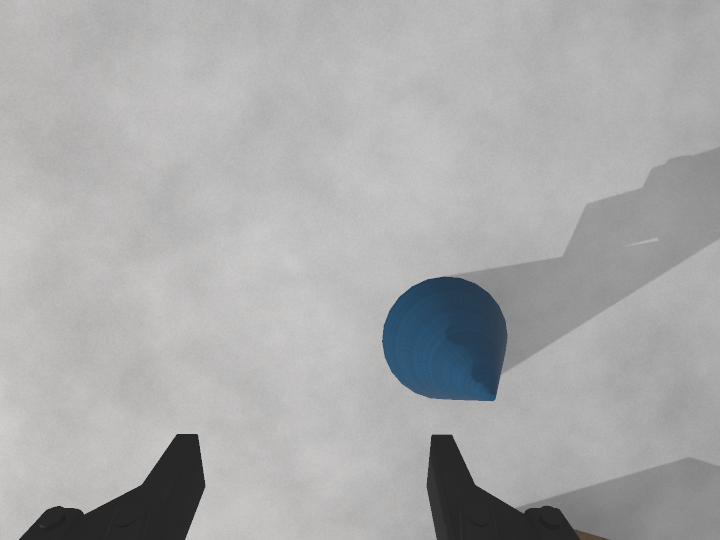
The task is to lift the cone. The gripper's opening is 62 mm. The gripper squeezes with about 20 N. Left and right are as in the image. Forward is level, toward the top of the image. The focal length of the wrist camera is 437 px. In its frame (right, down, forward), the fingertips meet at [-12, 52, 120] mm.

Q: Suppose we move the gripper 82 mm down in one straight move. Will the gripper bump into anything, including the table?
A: Yes.

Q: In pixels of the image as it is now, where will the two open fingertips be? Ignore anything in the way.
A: [262, 363] and [397, 364]

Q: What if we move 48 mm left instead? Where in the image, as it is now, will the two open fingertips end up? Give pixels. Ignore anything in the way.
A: [24, 463] and [255, 463]

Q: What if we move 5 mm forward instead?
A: [201, 443] and [429, 443]

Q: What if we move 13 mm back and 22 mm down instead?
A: [226, 461] and [416, 461]

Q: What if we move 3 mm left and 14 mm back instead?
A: [194, 510] and [418, 510]

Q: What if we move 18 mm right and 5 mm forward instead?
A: [266, 444] and [493, 445]

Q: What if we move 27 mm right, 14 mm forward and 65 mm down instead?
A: [318, 345] and [465, 346]
